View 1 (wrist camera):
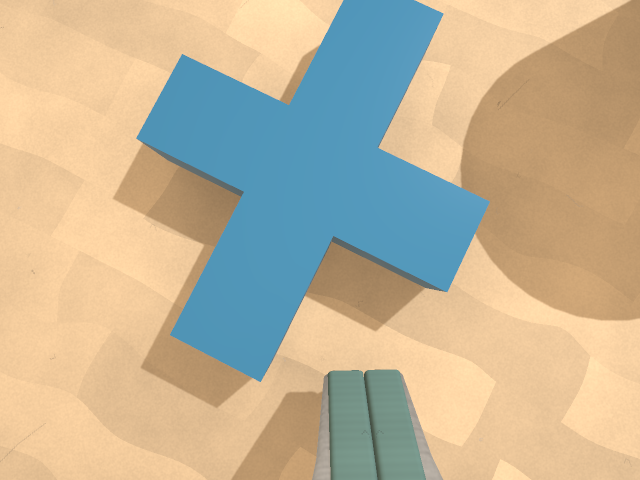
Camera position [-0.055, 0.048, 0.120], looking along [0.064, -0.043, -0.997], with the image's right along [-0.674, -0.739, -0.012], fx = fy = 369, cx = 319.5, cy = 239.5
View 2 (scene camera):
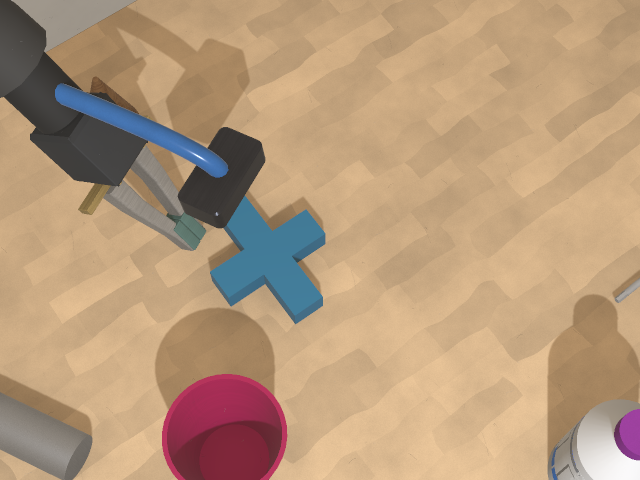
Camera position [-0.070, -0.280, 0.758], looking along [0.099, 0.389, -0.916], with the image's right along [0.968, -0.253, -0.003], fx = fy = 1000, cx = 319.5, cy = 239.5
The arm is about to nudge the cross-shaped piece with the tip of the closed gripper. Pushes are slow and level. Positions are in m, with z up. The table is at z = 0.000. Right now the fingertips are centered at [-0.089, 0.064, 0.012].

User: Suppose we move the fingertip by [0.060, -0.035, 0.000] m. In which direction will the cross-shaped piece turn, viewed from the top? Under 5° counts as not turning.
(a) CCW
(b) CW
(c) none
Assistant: c

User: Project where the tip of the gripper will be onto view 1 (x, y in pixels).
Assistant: [312, 159]

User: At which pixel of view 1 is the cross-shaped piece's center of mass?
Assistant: [312, 179]

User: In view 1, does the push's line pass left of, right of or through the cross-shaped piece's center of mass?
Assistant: Through it
